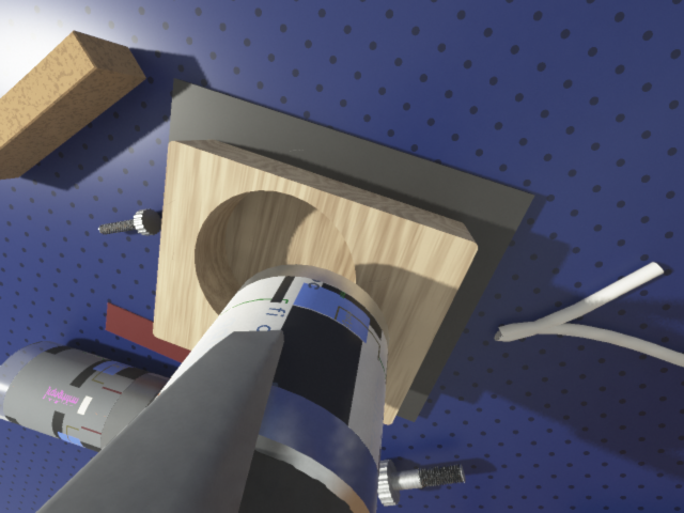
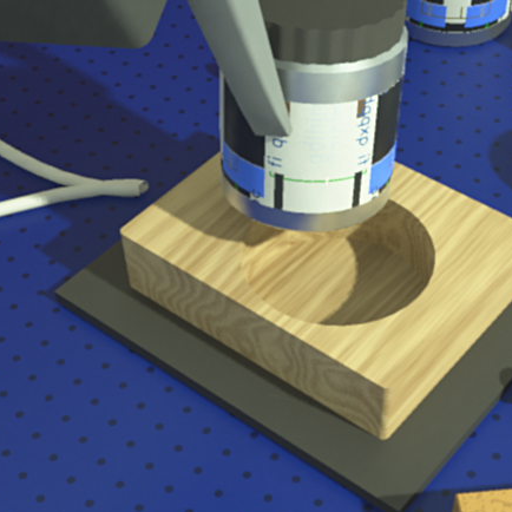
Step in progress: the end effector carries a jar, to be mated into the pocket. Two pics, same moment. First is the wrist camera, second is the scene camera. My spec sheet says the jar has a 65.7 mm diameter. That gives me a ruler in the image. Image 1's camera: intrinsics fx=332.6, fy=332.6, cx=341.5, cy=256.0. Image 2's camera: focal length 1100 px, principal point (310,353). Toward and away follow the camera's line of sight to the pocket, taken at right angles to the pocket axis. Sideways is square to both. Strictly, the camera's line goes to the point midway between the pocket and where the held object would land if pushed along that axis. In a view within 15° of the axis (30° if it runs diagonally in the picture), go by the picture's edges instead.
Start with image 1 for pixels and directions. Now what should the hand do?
Tilt the jar's rear end 5° left and 7° closer to the camera, pivoting on its leading end. Move the jar 26 mm left and 4 mm closer to the camera. Then push it straight in.
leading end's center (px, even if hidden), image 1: (309,330)
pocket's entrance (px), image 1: (272,275)
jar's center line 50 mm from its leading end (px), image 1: (264,448)
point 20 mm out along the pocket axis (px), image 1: (252,295)
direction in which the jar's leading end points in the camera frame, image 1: [0.17, -0.48, 0.86]
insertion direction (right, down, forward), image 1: [0.18, -0.34, 0.92]
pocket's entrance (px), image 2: (337,253)
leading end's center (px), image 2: (305,186)
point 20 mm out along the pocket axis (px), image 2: (338,214)
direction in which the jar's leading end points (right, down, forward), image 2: [-0.05, 0.75, 0.66]
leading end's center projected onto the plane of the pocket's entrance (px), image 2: (305,211)
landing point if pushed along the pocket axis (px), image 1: (317,314)
